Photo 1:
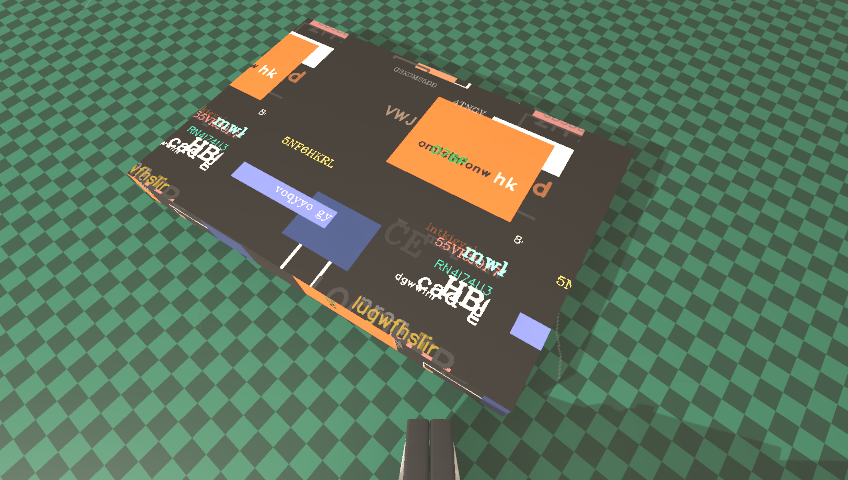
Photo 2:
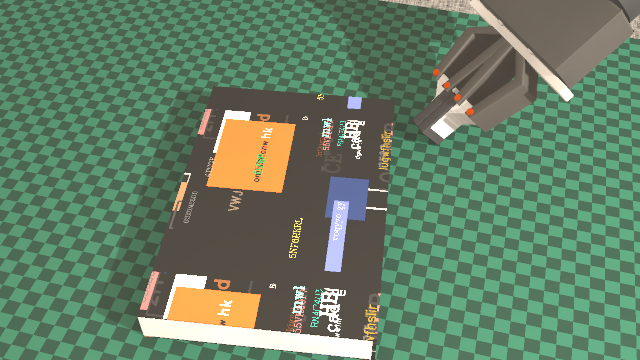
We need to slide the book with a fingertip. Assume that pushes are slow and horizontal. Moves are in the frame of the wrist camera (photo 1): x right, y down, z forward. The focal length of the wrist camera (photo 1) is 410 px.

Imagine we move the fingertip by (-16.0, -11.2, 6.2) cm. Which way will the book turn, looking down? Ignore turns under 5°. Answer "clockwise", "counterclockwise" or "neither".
neither

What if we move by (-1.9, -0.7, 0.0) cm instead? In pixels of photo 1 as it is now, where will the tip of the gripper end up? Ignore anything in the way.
(376, 423)
